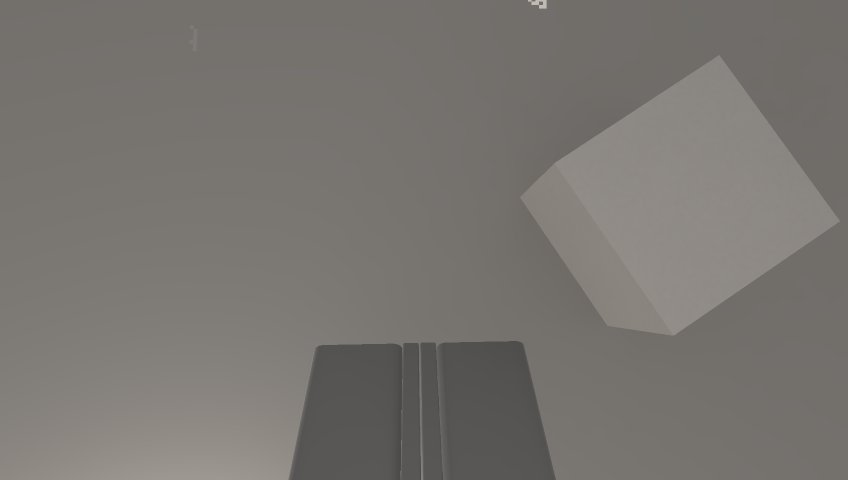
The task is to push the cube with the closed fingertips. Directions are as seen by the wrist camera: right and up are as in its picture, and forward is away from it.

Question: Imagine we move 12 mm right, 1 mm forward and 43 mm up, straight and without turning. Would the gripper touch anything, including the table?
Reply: Yes

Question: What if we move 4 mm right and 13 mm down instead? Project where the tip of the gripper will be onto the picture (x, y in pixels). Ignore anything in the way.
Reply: (448, 450)
